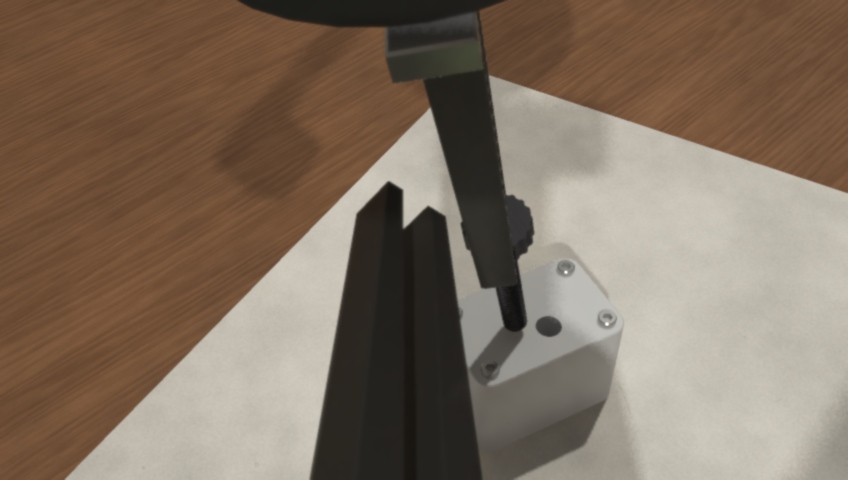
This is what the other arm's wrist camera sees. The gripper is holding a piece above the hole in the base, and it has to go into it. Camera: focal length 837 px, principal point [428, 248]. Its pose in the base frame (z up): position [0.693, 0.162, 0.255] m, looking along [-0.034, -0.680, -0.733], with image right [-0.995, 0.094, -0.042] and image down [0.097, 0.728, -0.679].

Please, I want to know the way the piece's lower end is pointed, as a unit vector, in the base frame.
[-0.15, -0.11, -0.98]

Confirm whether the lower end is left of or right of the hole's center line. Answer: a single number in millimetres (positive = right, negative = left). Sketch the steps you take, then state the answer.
Lower end at [515, 321], hole at [548, 326]
Gap along the axis ≈ 3.6 mm
Pushed straight in, it lands at [514, 328]
Its miss has a component of 33.5 px left
Scale that way ≈ 3.15 px/mm
Offset = 33.5 / 3.15 = 10.6 mm
Final answer: -10.6

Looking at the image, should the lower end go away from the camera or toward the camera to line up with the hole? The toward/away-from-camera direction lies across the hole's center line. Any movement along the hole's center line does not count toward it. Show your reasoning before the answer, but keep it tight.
Lower end at [515, 321], hole at [548, 326]
Gap along the axis ≈ 3.6 mm
Pushed straight in, it lands at [514, 328]
Its miss has a component of 5.3 px toward the camera
Scale that way ≈ 2.49 px/mm
Offset = 5.3 / 2.49 = 2.1 mm
Final answer: Away

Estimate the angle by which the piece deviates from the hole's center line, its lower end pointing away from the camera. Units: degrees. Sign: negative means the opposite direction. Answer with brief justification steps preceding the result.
Lower end at [515, 321]
20 mm back along its center line: [508, 288]
If it were straight, that would be at [517, 280]
The difference has a component of 7.5 px toward the camera
At about 2.56 px/mm, that's 7.5 / 2.56 = 2.9 mm
Its rear end leans asin(2.9 / 20) = 8° that way, so its lower end points away from the camera
Final answer: 8

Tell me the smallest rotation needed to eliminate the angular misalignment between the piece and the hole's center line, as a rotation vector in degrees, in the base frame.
[7, -9, 0]

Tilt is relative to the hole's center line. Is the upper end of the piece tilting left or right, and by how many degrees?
Left, 7 degrees

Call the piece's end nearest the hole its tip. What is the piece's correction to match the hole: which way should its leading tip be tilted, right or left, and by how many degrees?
Left, 7 degrees

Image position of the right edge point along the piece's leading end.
[527, 322]

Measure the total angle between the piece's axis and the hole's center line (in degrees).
11°
